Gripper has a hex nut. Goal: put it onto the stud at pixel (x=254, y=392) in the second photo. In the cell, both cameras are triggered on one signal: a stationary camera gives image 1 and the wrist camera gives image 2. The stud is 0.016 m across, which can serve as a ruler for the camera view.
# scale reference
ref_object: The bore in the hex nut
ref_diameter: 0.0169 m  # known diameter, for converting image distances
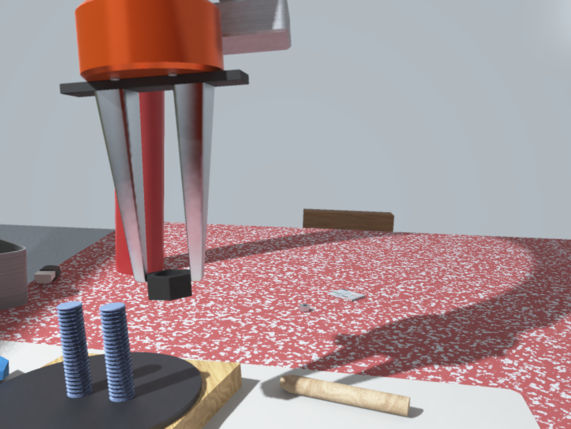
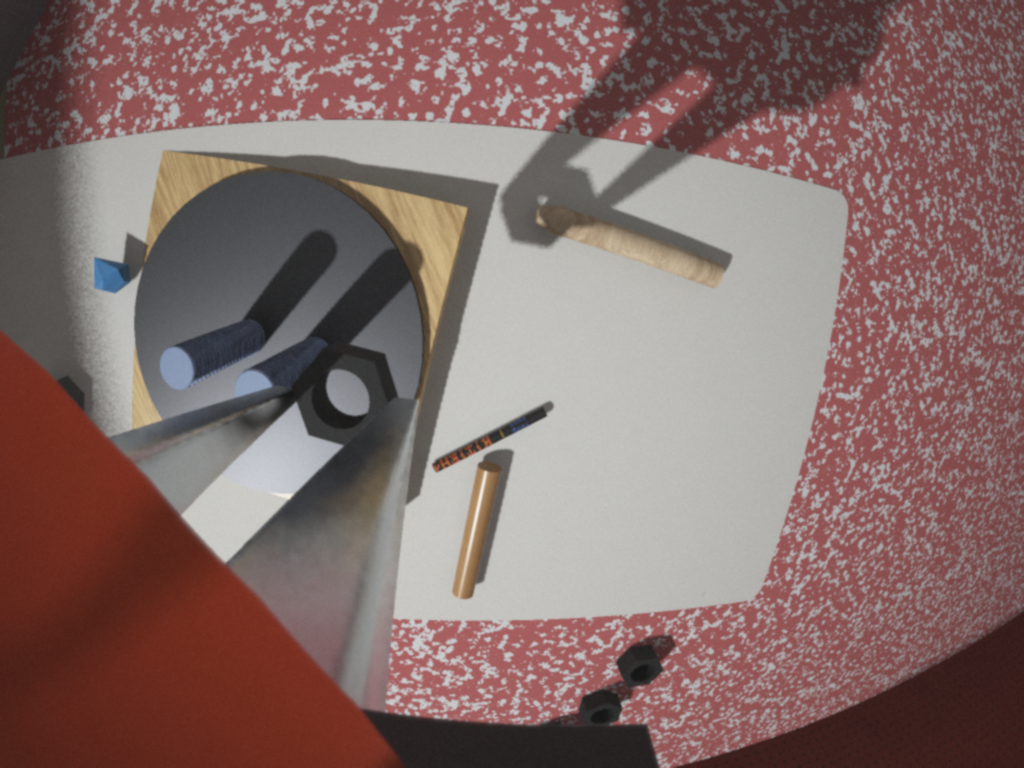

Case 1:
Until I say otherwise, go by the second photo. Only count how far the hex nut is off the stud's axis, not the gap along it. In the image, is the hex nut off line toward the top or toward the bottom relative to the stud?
Toward the top
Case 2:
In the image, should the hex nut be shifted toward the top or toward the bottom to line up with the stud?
Toward the bottom
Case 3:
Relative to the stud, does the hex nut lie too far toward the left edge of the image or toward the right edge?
It lies too far toward the right edge.
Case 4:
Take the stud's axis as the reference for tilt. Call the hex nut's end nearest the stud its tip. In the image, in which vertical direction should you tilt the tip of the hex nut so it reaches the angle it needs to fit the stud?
Up
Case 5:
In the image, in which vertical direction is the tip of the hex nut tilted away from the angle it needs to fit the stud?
Down
